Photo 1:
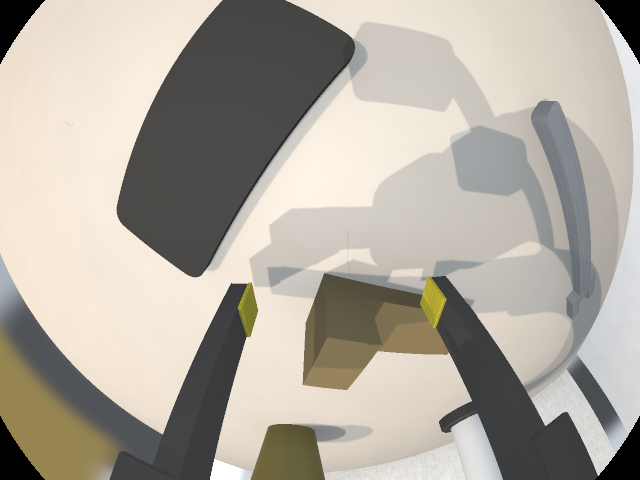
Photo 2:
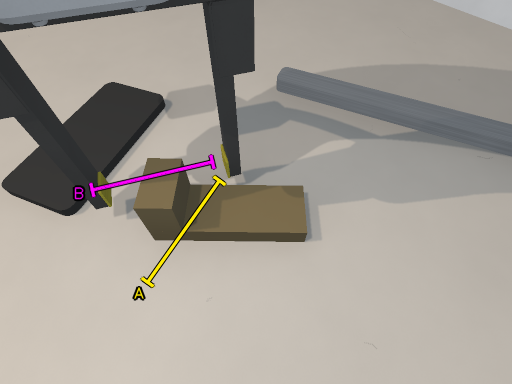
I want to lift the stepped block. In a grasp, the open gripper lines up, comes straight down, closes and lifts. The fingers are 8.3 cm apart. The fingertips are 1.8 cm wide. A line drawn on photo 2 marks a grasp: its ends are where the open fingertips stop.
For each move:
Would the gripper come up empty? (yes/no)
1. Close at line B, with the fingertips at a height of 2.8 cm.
no
